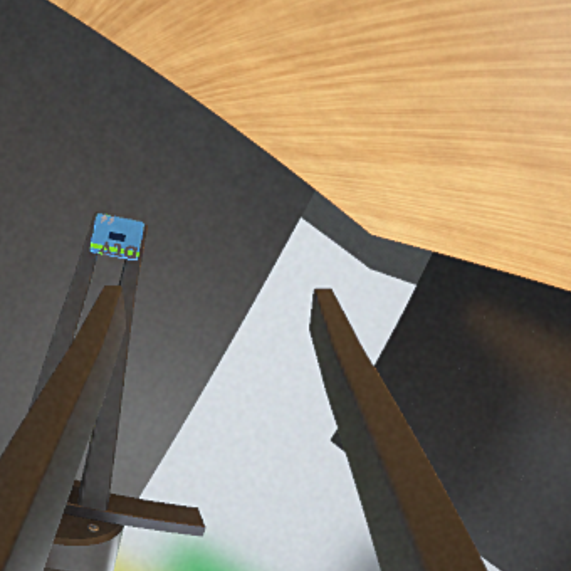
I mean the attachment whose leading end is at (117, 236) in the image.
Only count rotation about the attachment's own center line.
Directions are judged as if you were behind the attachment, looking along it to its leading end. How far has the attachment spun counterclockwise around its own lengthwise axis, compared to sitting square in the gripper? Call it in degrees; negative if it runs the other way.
-3
